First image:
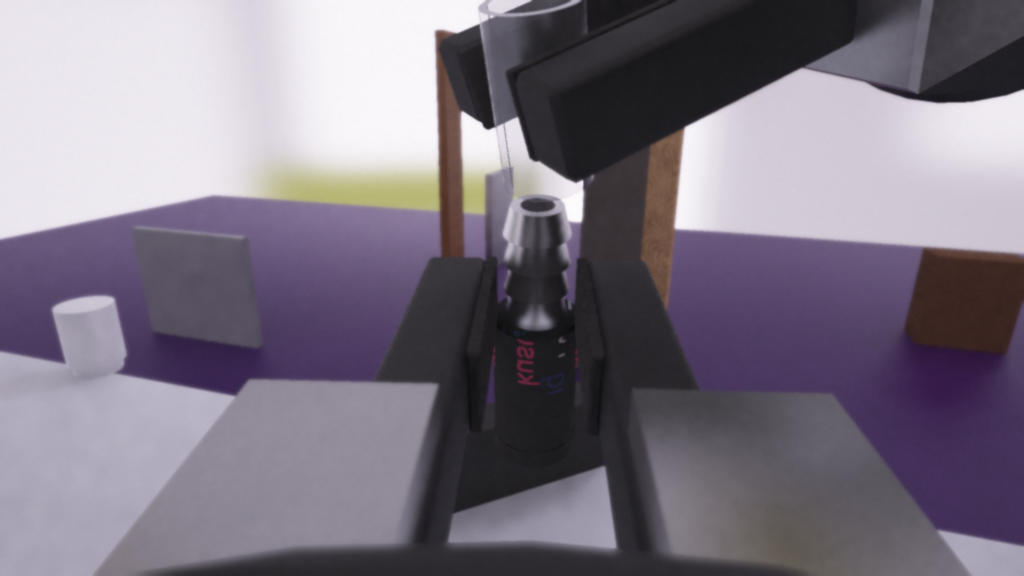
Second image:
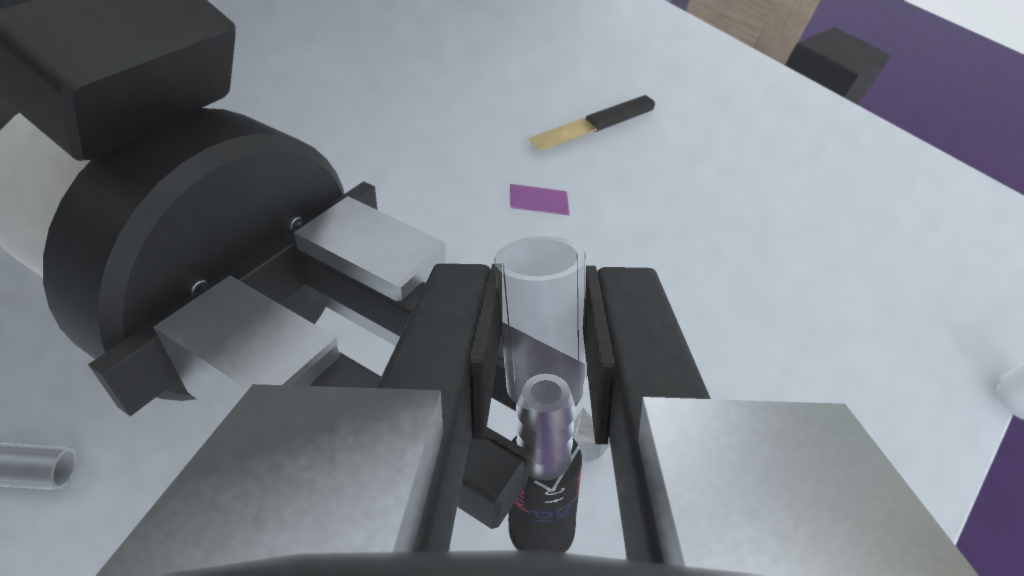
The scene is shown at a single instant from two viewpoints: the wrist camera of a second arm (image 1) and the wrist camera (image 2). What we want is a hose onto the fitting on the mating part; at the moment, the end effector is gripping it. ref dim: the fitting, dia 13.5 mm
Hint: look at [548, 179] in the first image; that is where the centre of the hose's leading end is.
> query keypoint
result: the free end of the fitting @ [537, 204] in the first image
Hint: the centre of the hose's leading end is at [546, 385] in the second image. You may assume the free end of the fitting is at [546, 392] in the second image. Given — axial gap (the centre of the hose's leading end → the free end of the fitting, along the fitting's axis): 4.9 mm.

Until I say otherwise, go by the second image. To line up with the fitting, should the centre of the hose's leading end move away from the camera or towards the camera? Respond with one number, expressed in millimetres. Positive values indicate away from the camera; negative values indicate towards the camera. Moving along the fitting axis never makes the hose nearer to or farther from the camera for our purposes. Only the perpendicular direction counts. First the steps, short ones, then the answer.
The second image: leading end at [546, 385], fitting at [546, 392]
The first image: leading end at [548, 179], fitting at [537, 204]
Let g be the gap along the axis, d the offset away from the second image's camera, and s the offset to the right in the second image
s ≈ 0.0 mm
In the second image it looks 1.4 mm out along the axis: 0.63 g + 0.78 d = 1.4
In the first image it looks 4.8 mm out along the axis: 0.92 g - 0.18 d + 0.35 s = 4.8
Solving: g = 4.8 mm, d = -2.1 mm
Answer: 2.1
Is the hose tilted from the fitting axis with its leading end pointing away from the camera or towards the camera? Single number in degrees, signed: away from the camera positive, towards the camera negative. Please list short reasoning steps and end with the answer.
Leading end at [546, 385]
30 mm back along its center line: [540, 261]
If it were straight, that would be at [549, 276]
The difference has a component of 16.6 px away from the camera
At about 3.5 px/mm, that's 16.6 / 3.5 = 4.7 mm
Its back end leans asin(4.7 / 30) = 9° that way, so its leading end points towards the camera
Answer: -9
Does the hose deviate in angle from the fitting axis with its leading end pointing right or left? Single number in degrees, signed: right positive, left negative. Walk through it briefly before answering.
Leading end at [546, 385]
30 mm back along its center line: [540, 261]
If it were straight, that would be at [549, 276]
The difference has a component of 10.5 px left
At about 5.52 px/mm, that's 10.5 / 5.52 = 1.9 mm
Its back end leans asin(1.9 / 30) = 4° that way, so its leading end points right
Answer: 4
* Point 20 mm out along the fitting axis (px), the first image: [539, 97]
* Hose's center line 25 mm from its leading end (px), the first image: [535, 41]
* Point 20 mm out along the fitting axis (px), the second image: [548, 327]
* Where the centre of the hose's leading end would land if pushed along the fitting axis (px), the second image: [545, 399]
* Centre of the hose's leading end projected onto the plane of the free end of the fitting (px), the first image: [547, 203]
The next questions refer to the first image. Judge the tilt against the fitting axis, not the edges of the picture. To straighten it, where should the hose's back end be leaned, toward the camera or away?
It should be leaned away from the camera.
